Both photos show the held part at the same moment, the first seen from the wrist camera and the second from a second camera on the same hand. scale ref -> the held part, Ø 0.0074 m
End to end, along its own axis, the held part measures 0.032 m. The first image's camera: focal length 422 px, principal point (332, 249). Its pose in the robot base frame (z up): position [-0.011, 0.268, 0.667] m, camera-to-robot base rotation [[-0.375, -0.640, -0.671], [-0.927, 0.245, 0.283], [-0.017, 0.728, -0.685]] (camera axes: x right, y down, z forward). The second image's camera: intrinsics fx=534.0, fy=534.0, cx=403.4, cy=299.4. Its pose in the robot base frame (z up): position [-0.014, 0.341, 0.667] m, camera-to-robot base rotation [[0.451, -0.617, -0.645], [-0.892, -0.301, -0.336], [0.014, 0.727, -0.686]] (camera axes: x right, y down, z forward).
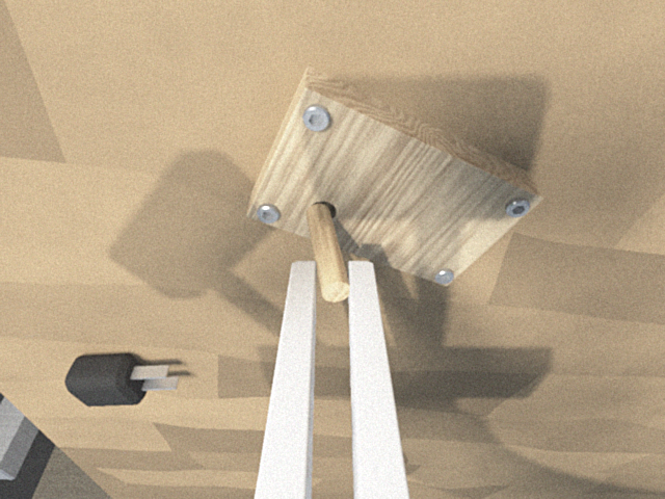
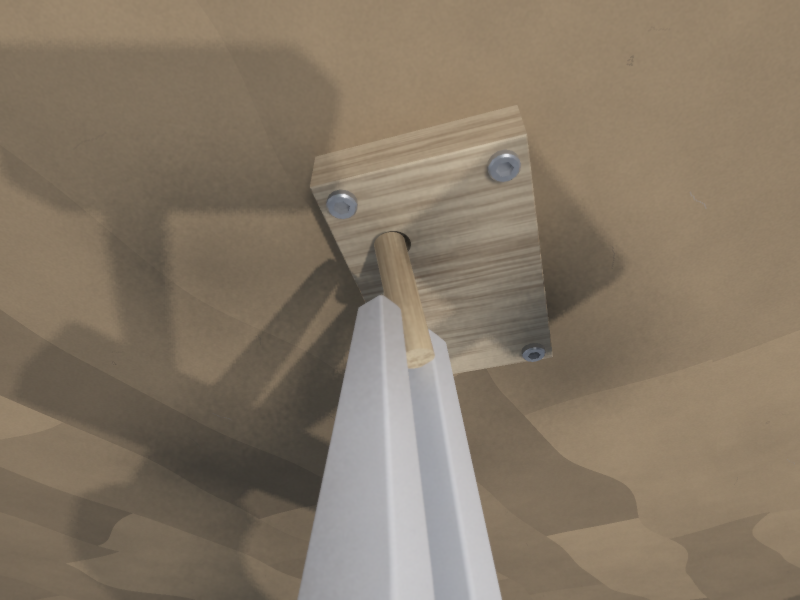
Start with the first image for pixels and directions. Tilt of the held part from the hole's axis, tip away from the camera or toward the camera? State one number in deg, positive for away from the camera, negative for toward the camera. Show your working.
Tip at (317, 213)
30 mm back along its center line: (335, 285)
If it were straight, that would be at (313, 291)
The difference has a component of 5.7 px toward the camera
At about 2.42 px/mm, that's 5.7 / 2.42 = 2.4 mm
Its rear end leans asin(2.4 / 30) = 5° that way, so its tip points away from the camera
Final answer: 5

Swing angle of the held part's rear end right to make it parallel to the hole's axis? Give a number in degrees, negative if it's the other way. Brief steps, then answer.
Tip at (317, 213)
30 mm back along its center line: (335, 285)
If it were straight, that would be at (313, 291)
The difference has a component of 21.4 px right
At about 3.92 px/mm, that's 21.4 / 3.92 = 5.5 mm
Its rear end leans asin(5.5 / 30) = 11° that way, so its tip points left
Final answer: -11
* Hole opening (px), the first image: (322, 211)
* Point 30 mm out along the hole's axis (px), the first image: (319, 289)
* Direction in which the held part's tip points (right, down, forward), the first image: [-0.17, -0.67, 0.72]
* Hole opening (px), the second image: (393, 244)
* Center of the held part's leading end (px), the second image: (389, 243)
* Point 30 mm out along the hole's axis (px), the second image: (393, 342)
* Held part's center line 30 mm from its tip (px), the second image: (414, 349)
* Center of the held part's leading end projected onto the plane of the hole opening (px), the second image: (389, 240)
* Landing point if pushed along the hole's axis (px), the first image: (317, 211)

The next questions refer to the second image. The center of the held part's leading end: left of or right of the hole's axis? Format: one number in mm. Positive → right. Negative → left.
-1.0

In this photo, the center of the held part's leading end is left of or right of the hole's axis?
Left
